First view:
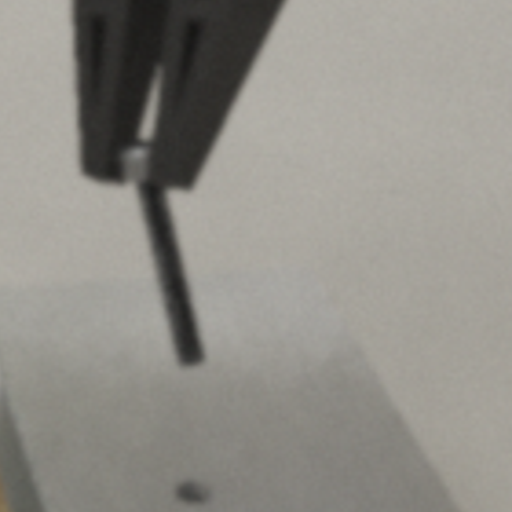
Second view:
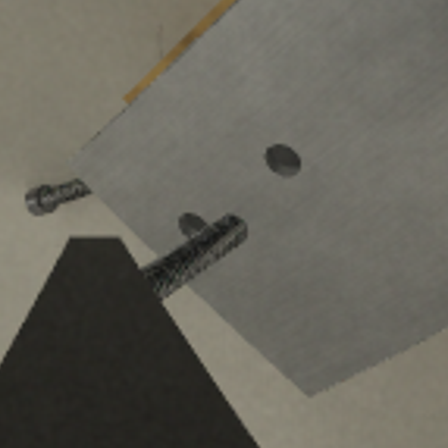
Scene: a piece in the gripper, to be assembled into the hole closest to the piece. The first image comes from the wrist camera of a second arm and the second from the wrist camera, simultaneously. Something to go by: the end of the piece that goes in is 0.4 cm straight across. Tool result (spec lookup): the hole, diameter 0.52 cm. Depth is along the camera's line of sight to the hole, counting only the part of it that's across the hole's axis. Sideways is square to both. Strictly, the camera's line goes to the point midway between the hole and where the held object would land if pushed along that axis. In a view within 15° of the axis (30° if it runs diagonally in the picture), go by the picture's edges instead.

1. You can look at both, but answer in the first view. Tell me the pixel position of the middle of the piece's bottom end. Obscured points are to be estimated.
(192, 362)
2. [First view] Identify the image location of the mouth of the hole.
(193, 492)
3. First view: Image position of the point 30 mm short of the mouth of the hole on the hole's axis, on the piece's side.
(206, 291)
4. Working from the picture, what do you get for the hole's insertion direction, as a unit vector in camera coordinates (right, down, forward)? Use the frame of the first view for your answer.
[-0.01, 0.85, 0.52]
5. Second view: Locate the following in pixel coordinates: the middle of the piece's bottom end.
(233, 229)
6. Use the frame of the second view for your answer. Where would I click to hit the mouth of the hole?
(283, 160)
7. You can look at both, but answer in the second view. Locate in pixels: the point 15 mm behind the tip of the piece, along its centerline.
(169, 272)
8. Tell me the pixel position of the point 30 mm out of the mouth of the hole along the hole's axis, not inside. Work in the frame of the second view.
(169, 306)
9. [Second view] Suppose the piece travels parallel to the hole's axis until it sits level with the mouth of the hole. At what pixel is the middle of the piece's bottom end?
(295, 147)
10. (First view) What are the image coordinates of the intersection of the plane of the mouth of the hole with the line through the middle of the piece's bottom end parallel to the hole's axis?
(184, 479)
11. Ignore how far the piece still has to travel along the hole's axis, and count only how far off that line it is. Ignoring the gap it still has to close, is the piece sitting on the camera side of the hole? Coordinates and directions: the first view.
No
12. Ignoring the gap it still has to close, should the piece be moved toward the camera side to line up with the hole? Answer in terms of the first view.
Yes
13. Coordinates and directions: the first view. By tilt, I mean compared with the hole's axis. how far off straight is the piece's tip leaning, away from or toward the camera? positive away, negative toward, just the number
-10.0°
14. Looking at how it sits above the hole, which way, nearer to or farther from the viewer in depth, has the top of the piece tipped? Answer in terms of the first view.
Away from the viewer
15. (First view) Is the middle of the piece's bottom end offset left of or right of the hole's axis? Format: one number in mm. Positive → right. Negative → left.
-1
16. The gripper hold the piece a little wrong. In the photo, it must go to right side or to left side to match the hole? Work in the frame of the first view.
Right side
